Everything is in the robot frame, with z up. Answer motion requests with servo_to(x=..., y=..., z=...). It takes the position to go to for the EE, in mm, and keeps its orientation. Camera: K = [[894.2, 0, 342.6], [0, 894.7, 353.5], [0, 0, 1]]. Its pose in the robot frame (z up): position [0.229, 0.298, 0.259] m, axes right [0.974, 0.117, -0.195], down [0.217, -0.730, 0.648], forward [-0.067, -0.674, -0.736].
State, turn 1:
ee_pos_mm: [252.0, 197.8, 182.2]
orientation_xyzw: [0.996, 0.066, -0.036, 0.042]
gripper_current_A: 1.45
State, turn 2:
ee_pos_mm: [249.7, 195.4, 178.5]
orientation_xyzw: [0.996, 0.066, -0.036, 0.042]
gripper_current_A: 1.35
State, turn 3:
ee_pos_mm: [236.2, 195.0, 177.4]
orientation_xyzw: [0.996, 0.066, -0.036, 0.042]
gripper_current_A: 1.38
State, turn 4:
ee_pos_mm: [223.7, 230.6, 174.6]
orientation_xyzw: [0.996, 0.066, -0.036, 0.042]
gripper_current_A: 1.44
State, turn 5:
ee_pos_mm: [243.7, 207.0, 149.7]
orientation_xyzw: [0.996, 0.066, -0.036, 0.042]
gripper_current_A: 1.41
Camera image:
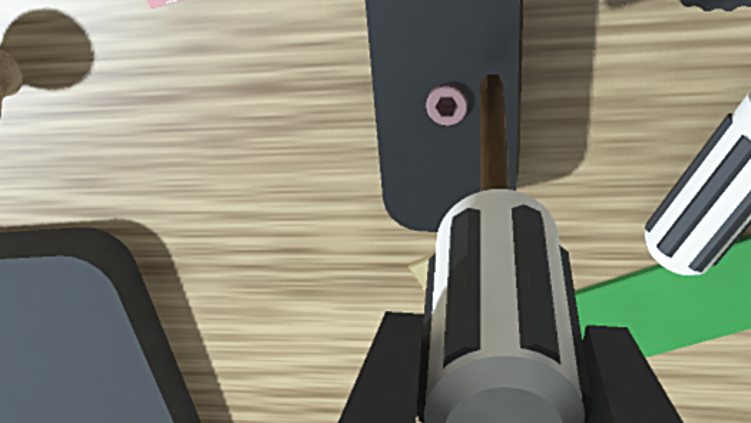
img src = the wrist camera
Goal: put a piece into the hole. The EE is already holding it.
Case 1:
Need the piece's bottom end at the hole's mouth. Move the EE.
servo_to(x=233.3, y=194.2, z=141.4)

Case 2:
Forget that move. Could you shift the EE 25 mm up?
servo_to(x=243.7, y=207.0, z=174.7)
